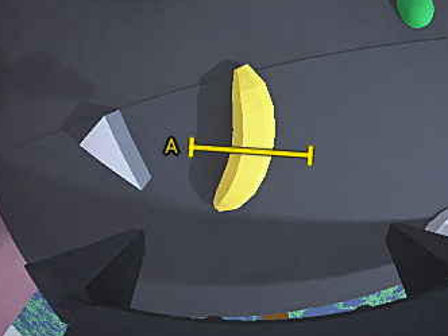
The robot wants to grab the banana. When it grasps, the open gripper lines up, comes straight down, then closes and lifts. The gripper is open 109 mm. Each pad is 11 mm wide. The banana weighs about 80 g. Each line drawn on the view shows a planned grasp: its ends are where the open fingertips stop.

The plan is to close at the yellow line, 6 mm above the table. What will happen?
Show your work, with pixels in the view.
Open fingertips: (191, 147) and (310, 155)
Way in: clear.
The fingers overlap it by 24 mm from their tips.
Width at the pads: 36 mm
Once gripped, the pads press on it about 5° from head-on.
Weight: about 80 g
Center of mass: (246, 149), 5 mm horizontally from the middle of where it's gripped
The pads can hold that.
Answer: It's held firmly, and lifts cleanly.
